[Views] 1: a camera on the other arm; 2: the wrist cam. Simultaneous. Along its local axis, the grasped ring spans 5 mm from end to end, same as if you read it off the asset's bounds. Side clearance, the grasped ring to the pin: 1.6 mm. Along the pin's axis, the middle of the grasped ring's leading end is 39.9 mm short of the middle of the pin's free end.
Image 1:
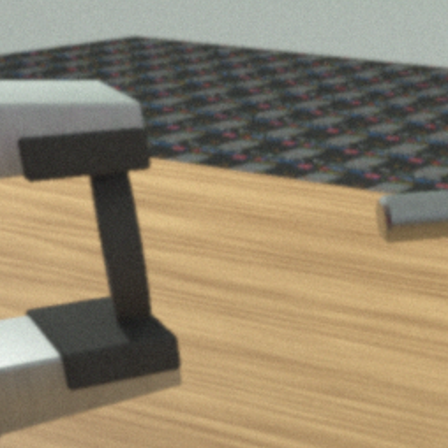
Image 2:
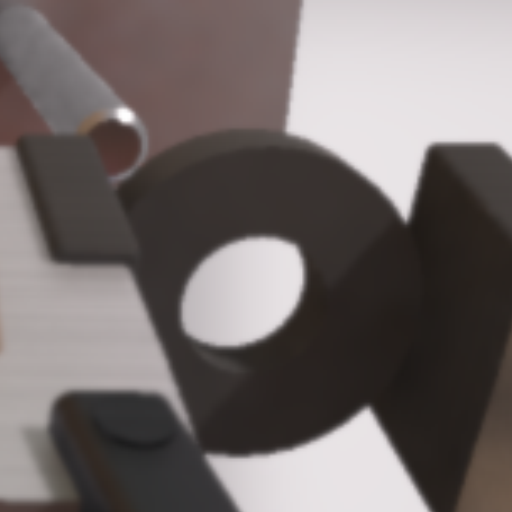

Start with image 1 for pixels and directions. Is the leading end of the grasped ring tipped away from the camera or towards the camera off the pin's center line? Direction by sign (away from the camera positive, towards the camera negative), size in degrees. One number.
-0.1
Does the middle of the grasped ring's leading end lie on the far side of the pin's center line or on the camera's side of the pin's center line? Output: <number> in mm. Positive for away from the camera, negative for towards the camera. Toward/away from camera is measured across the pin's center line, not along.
0.1
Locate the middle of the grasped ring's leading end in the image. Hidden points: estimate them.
(137, 237)
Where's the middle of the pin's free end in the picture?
(380, 220)
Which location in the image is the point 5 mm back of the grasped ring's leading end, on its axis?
(103, 239)
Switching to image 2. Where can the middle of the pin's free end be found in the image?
(112, 147)
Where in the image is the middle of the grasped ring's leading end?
(233, 281)
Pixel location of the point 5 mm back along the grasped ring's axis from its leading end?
(253, 304)
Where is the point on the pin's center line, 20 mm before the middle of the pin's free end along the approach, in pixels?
(161, 207)
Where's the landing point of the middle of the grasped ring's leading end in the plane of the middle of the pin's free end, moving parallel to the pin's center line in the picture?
(118, 144)
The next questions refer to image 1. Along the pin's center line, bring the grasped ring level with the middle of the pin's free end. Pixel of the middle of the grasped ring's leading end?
(380, 215)
